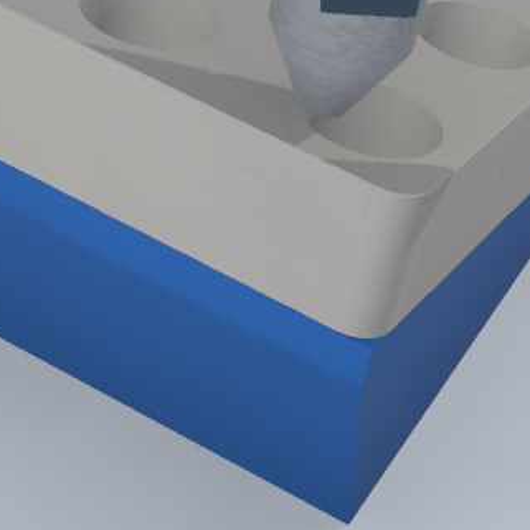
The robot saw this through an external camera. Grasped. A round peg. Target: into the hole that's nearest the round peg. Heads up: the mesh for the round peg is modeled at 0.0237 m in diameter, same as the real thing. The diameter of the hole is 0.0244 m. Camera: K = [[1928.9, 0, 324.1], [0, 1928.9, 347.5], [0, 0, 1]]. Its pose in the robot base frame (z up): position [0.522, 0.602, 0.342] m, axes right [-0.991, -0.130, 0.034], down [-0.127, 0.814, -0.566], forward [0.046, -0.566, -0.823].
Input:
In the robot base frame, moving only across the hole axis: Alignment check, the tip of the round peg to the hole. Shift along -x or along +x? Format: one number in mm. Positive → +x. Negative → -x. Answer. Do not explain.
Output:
-8

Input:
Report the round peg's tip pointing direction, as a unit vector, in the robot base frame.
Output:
[0.15, 0.34, -0.93]

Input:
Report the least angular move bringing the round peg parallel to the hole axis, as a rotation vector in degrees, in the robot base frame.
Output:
[0, 0, 0]

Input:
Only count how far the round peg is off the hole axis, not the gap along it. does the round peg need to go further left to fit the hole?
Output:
no

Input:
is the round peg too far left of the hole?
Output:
yes

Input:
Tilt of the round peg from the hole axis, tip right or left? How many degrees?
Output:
0 deg

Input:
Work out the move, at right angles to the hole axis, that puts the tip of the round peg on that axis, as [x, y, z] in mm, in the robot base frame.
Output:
[-8.2, -0.5, -1.5]

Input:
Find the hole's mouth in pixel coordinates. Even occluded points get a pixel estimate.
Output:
(371, 118)

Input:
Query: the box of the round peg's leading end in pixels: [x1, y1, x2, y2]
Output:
[298, 92, 345, 118]

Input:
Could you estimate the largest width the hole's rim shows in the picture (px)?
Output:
149

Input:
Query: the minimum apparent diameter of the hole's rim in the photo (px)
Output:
72

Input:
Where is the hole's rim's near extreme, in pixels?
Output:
(362, 154)

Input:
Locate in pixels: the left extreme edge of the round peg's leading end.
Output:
(298, 98)

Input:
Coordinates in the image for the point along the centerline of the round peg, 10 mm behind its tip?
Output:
(335, 51)

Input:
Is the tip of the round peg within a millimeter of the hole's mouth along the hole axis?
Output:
Yes

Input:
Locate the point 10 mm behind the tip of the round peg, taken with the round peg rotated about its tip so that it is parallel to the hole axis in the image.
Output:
(335, 51)

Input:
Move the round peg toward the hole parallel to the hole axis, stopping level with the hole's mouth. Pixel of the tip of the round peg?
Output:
(321, 108)
